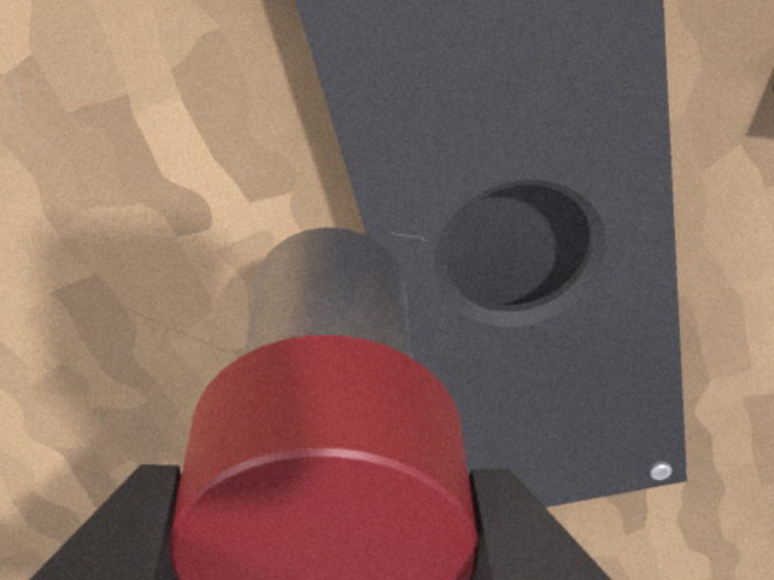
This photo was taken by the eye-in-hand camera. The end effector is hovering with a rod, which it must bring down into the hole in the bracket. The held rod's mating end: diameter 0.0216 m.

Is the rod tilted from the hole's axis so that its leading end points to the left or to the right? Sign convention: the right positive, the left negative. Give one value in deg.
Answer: 0
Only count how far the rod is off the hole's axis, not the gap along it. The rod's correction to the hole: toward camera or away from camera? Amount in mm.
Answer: Away from camera, 19 mm.
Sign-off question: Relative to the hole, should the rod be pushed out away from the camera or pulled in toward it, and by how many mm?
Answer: Out away from the camera, 19 mm
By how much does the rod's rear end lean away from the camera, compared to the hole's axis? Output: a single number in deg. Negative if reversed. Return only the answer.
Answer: 0
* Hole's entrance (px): (519, 257)
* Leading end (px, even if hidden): (329, 286)
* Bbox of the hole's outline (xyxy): [446, 191, 594, 317]
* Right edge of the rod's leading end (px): (389, 277)
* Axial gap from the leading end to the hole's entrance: 29 mm
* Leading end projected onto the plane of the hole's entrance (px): (330, 191)
